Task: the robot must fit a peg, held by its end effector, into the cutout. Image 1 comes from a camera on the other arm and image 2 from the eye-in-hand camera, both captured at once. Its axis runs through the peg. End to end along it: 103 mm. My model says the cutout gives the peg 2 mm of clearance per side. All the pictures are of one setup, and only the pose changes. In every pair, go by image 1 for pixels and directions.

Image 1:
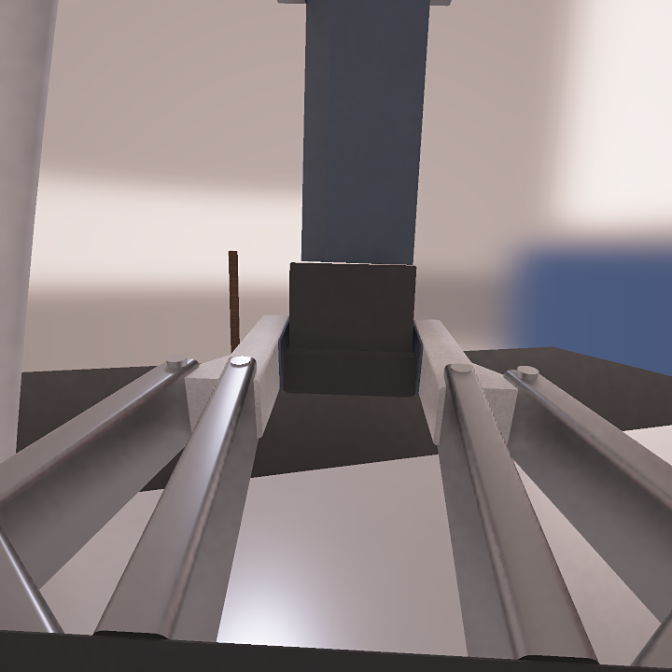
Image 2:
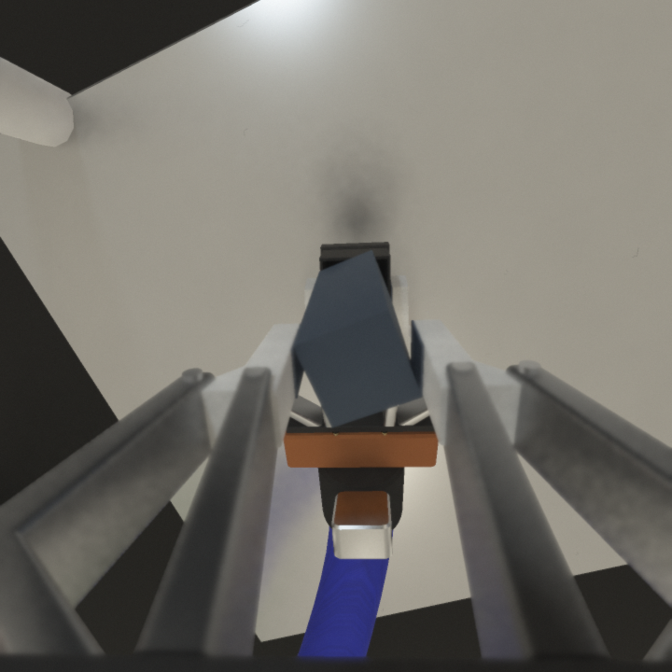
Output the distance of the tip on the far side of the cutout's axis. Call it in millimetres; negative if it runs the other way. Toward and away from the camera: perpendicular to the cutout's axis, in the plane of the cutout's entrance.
2.9
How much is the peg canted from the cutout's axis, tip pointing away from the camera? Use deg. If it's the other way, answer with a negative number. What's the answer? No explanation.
0
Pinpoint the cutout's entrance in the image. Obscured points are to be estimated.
[352, 263]
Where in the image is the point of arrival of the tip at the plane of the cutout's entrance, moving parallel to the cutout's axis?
[353, 263]
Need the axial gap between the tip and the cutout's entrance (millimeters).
0.3

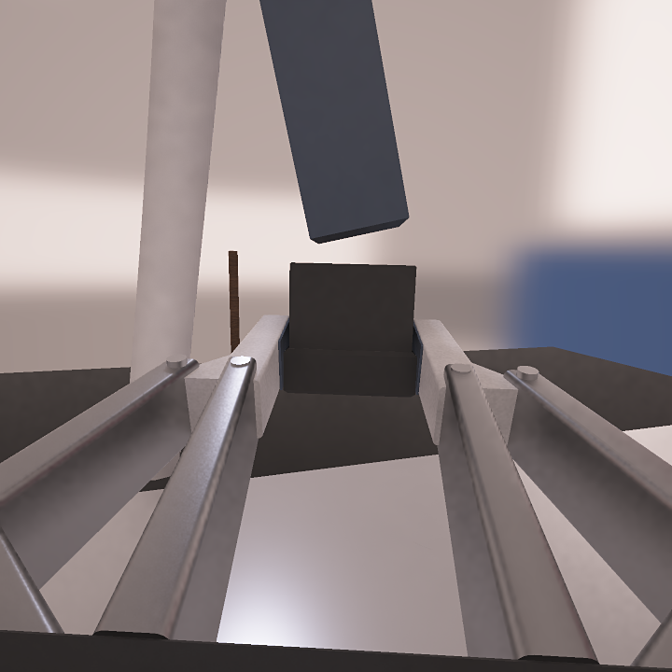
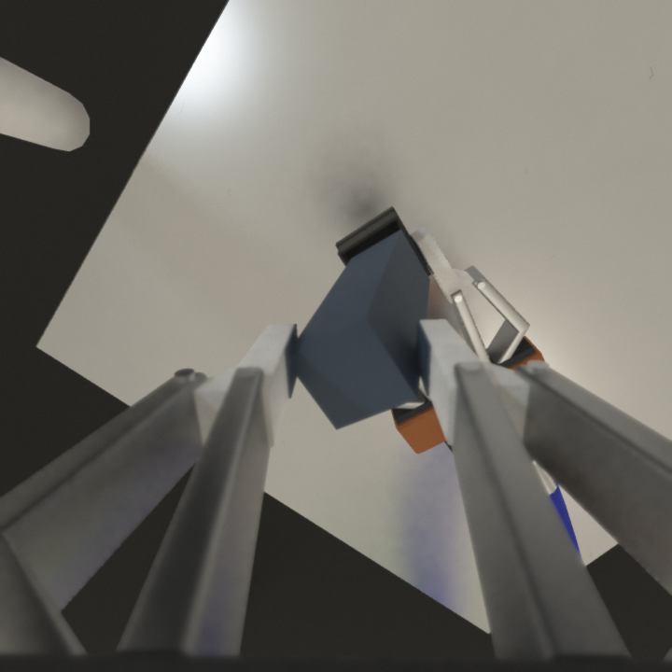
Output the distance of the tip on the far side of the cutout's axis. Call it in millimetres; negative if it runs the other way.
-1.3
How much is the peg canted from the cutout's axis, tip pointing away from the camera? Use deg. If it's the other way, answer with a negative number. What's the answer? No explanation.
0
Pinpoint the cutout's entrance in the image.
[352, 263]
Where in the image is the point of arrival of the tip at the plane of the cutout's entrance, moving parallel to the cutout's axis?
[357, 264]
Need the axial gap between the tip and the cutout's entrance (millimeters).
10.0

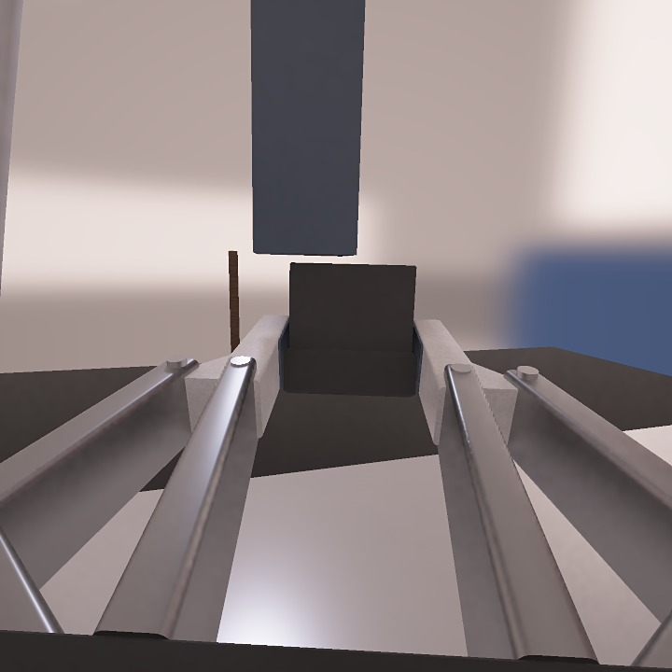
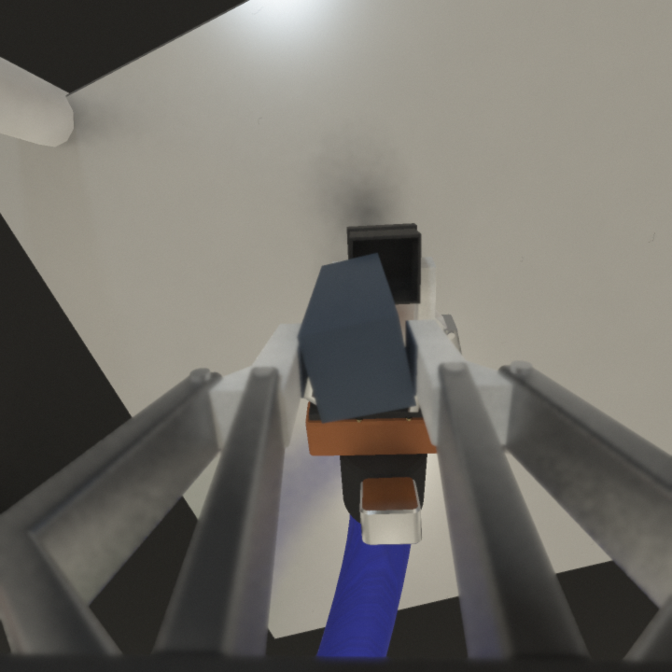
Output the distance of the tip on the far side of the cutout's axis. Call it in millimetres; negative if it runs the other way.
-5.7
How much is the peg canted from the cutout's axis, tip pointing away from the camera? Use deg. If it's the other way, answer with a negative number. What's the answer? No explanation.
0
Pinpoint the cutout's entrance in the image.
[352, 263]
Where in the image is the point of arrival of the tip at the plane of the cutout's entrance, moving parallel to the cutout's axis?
[302, 262]
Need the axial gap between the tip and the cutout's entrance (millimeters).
2.5

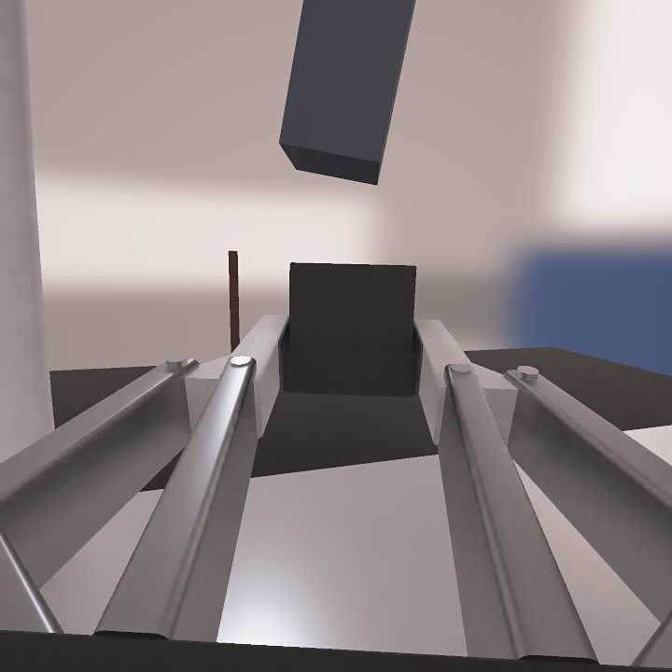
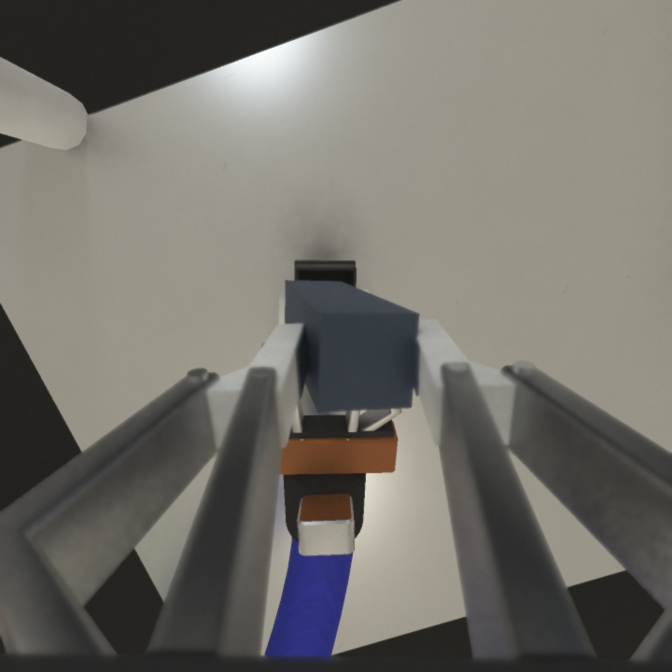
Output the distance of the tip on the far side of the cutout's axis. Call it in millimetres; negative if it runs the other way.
-0.4
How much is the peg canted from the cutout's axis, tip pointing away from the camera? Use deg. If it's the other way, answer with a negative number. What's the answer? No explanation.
-1
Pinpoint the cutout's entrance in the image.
[352, 263]
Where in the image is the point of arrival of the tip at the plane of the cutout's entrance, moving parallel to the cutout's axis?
[330, 263]
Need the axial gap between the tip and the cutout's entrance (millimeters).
30.1

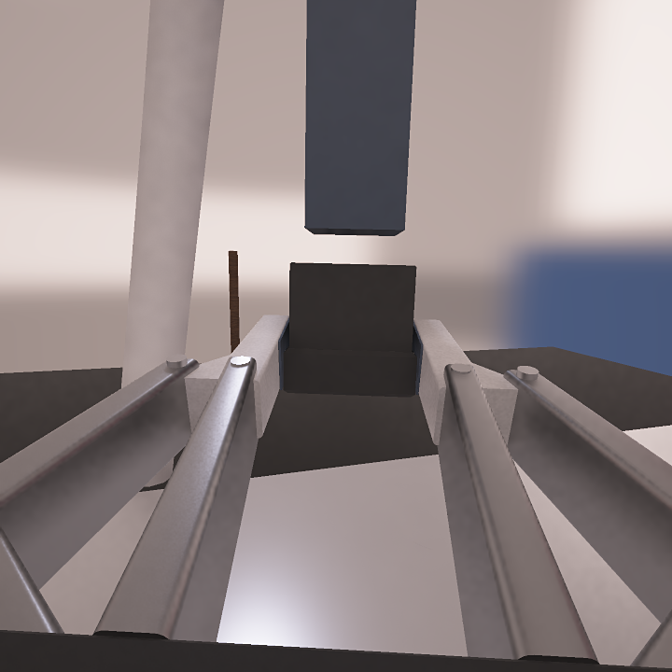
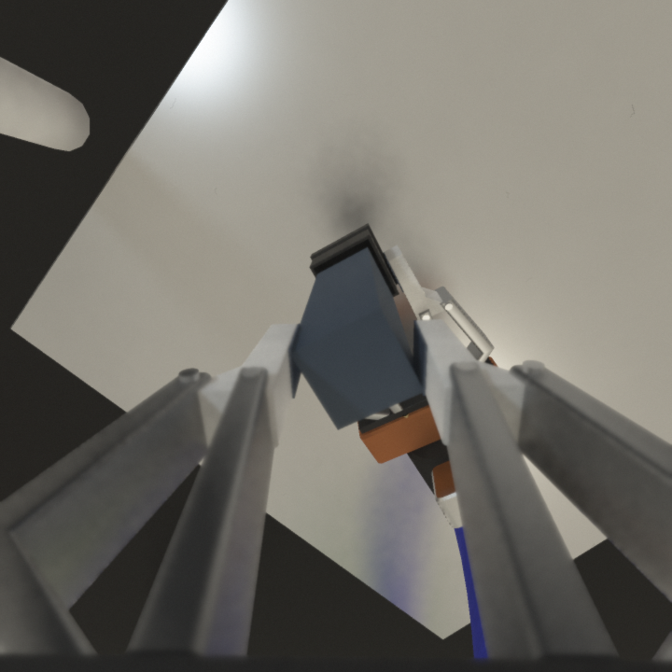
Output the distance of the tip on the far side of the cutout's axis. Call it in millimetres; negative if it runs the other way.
-0.1
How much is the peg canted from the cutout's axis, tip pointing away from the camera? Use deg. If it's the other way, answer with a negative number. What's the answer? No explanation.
0
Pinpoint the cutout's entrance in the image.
[352, 263]
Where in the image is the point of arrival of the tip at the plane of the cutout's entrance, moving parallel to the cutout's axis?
[353, 263]
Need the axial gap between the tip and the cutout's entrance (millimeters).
10.0

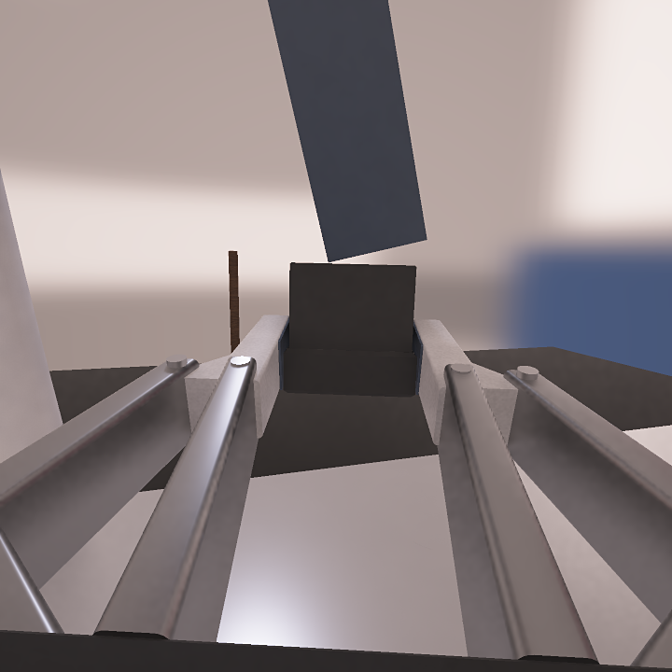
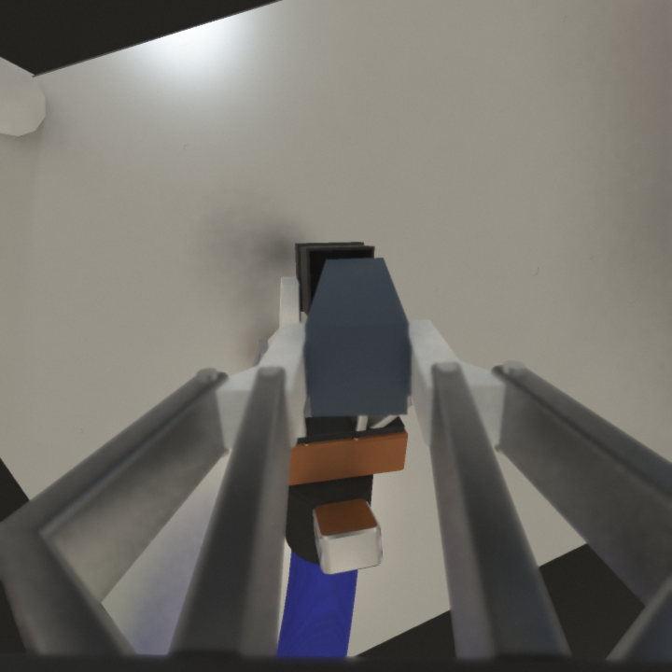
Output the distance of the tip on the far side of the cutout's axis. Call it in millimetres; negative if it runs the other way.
-1.8
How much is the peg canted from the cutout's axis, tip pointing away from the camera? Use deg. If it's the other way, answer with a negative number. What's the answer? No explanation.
7
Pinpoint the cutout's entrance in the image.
[352, 263]
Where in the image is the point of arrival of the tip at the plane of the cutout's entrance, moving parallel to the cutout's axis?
[372, 264]
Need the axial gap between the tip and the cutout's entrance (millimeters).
5.3
